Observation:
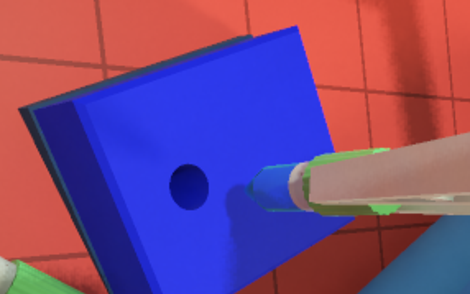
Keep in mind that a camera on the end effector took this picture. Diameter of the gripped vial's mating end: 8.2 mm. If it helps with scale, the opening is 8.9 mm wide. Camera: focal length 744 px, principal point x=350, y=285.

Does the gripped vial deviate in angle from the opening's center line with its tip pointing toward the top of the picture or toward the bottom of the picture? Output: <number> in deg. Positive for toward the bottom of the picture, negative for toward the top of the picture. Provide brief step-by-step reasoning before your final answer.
Tip at x=248, y=190
10 mm back along its center line: x=280, y=188
If it were straight, that would be at x=283, y=188
The difference has a component of 0.6 px toward the top of the picture
At about 5.63 px/mm, that's 0.6 / 5.63 = 0.1 mm
Its rear end leans asin(0.1 / 10) = 1° that way, so its tip points toward the bottom of the picture
So: +1
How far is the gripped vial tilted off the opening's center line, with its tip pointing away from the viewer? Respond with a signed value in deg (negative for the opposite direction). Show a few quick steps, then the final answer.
Tip at x=248, y=190
10 mm back along its center line: x=280, y=188
If it were straight, that would be at x=283, y=188
The difference has a component of 2.5 px toward the viewer
At about 4.26 px/mm, that's 2.5 / 4.26 = 0.6 mm
Its rear end leans asin(0.6 / 10) = 3° that way, so its tip points away from the viewer
So: +3
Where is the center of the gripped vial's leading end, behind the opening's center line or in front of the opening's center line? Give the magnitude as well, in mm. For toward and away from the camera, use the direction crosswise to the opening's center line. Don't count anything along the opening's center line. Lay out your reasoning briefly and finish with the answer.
Tip at x=248, y=190, opening at x=189, y=187
Gap along the axis ≈ 9.4 mm
Pushed straight in, it lands at x=219, y=191
Its miss has a component of 29.1 px away from the viewer
Scale that way ≈ 4.3 px/mm
Offset = 29.1 / 4.3 = 6.8 mm
So: 6.8 mm behind
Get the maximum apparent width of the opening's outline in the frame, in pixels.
47
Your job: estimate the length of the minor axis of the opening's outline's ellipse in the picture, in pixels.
39
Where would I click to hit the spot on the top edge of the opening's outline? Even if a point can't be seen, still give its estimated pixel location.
x=187, y=163
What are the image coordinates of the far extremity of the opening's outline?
x=208, y=186
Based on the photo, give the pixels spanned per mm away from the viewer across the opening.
4.5
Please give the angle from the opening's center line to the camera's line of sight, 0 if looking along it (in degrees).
34
